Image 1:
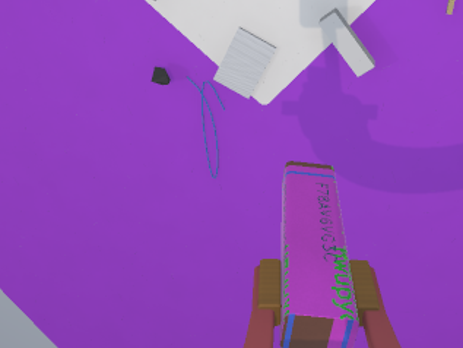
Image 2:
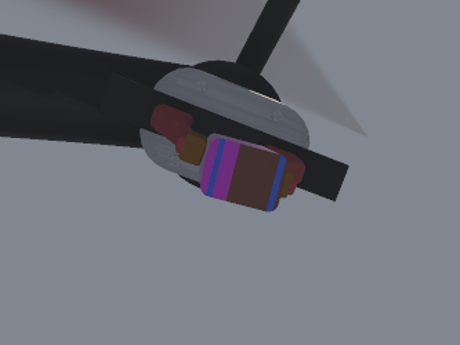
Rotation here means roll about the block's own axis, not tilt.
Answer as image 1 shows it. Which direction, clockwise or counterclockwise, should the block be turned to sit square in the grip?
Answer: counterclockwise

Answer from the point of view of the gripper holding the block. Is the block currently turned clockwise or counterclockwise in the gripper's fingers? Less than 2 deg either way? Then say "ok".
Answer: clockwise

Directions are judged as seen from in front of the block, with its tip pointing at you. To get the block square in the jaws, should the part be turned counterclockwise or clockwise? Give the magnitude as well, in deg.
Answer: 6 deg clockwise

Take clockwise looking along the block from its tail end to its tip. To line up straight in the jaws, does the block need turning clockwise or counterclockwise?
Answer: counterclockwise
